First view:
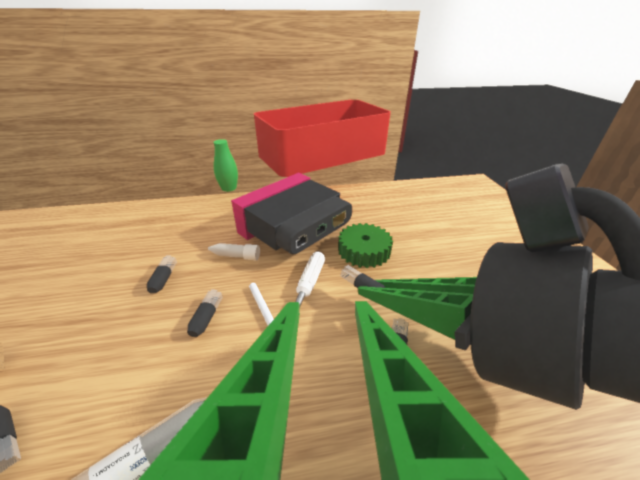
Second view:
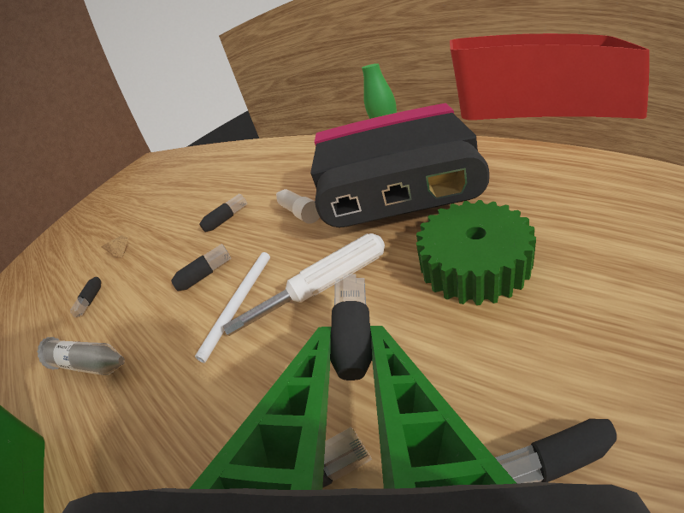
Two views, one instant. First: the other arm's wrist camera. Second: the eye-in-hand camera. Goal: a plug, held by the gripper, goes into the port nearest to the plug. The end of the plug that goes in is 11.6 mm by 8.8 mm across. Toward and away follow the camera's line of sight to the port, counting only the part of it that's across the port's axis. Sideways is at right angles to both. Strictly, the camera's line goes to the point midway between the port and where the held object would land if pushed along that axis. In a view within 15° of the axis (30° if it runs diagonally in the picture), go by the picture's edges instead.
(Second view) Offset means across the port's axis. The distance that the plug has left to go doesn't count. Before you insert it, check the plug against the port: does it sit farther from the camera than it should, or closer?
Farther

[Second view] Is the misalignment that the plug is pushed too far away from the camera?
Yes

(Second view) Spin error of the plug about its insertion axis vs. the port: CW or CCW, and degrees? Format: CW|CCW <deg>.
CW 14

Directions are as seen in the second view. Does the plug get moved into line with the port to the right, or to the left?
left

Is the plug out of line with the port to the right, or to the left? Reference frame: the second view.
right
